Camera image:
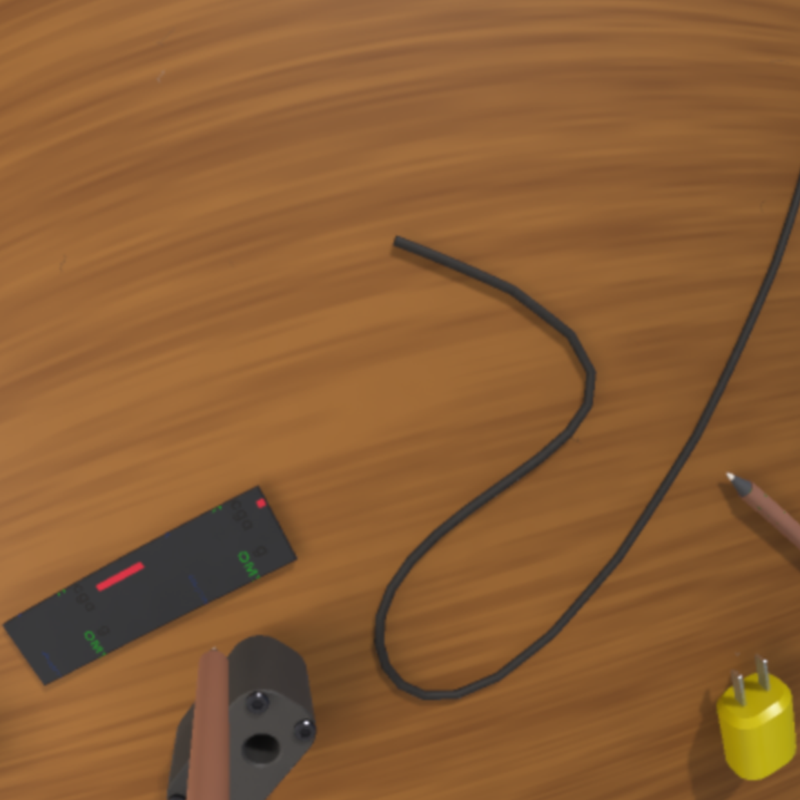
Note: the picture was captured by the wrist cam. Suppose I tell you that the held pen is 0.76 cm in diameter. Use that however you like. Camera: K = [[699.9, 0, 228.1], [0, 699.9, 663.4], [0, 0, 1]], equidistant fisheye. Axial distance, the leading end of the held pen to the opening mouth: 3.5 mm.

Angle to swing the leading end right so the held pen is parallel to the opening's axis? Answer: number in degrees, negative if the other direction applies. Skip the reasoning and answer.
1
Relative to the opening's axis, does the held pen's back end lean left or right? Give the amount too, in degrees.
Right, 1°
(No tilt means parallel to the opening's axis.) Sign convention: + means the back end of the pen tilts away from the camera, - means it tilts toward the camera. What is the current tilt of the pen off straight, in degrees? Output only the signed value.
-4
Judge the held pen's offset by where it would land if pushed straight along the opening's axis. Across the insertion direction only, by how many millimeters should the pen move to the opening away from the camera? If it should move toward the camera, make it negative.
+34.9 mm
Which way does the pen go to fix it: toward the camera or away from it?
Away from the camera, 34.9 mm.
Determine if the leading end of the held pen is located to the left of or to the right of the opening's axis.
Left
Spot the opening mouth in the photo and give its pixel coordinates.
(262, 750)
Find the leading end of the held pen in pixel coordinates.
(214, 648)
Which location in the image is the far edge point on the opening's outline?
(261, 765)
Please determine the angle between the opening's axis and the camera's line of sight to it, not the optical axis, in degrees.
34°
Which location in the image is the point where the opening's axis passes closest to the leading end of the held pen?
(262, 757)
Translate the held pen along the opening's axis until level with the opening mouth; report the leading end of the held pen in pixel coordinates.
(214, 642)
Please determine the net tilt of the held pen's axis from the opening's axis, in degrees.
4°
